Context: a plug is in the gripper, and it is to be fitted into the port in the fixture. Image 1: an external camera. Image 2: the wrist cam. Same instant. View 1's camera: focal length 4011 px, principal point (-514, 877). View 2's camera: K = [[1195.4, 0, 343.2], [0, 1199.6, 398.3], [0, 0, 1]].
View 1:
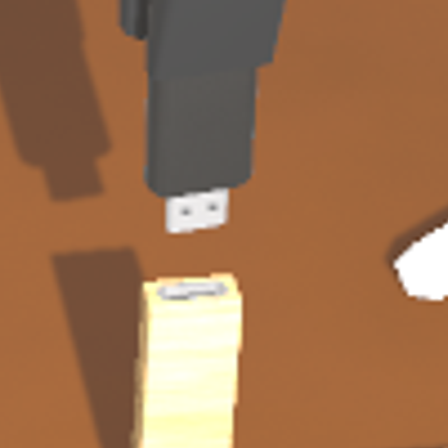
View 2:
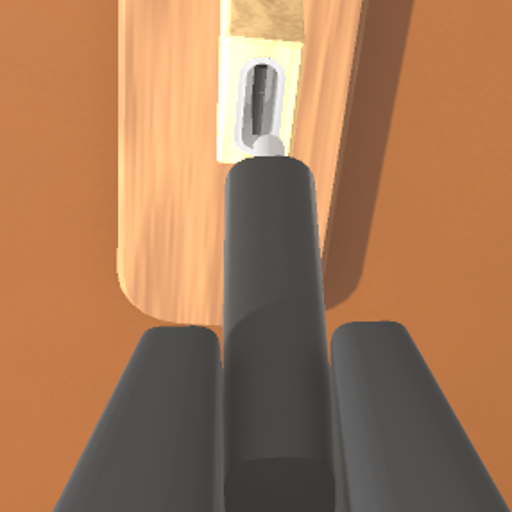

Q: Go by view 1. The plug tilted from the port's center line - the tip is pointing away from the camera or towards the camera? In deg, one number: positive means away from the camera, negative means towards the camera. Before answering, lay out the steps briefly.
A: If it were straight, the plug would be seen about 57° from end-on
It's seen about 56° from end-on
Its rear end leans 57 - 56 = 1° towards the camera, so its tip points away from the camera
Answer: +1

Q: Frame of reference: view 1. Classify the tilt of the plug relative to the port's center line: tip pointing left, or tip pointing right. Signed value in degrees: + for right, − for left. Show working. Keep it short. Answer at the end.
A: Tip at (195, 225)
20 mm back along its center line: (201, 95)
If it were straight, that would be at (205, 95)
The difference has a component of 3.5 px left
At about 7.77 px/mm, that's 3.5 / 7.77 = 0.5 mm
Its rear end leans asin(0.5 / 20) = 1° that way, so its tip points right
Answer: +1

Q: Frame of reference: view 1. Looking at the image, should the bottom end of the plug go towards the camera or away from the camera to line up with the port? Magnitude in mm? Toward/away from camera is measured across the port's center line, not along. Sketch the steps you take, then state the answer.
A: View 1: tip at (195, 225), port at (192, 290)
View 2: tip at (269, 177), port at (259, 107)
Let g be the gap along the axis, d the offset away from view 1's camera, and s the offset to the right in view 1
s ≈ -0.1 mm
In view 1 it looks 8.7 mm out along the axis: 0.83 g + 0.56 d = 8.7
In view 2 it looks 0.7 mm across the axis (right is positive): 0.95 d - 0.33 s = 0.7
Solving: g = 10.0 mm, d = 0.7 mm
Answer: towards, 0.7 mm

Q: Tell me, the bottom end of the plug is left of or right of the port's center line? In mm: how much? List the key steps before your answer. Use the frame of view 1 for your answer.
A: Tip at (195, 225), port at (192, 290)
Gap along the axis ≈ 10.1 mm
Pushed straight in, it lands at (191, 287)
Its miss has a component of 1.1 px left
Scale that way ≈ 7.48 px/mm
Offset = 1.1 / 7.48 = 0.1 mm
Answer: left, 0.1 mm

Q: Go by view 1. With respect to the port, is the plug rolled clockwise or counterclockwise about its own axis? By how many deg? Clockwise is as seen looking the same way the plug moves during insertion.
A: counterclockwise, 7 deg

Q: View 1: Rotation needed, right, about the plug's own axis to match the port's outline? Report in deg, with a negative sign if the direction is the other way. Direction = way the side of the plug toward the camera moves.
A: -7

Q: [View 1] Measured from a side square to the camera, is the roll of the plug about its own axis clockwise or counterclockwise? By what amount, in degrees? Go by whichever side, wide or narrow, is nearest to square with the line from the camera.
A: Can't tell exactly from this view: somewhere between 10 deg counterclockwise and 40 deg counterclockwise. A closer look or another angle would help.
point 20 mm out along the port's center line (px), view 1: (201, 164)
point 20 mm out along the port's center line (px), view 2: (262, 255)
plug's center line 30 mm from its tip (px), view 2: (278, 451)
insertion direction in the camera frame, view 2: [-0.06, -0.72, 0.69]
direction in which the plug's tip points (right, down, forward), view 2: [-0.06, -0.70, 0.71]
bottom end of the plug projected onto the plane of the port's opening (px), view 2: (267, 108)

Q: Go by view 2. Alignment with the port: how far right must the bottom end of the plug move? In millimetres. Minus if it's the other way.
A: -0.7

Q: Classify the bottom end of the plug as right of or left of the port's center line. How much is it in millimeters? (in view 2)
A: right, 0.7 mm
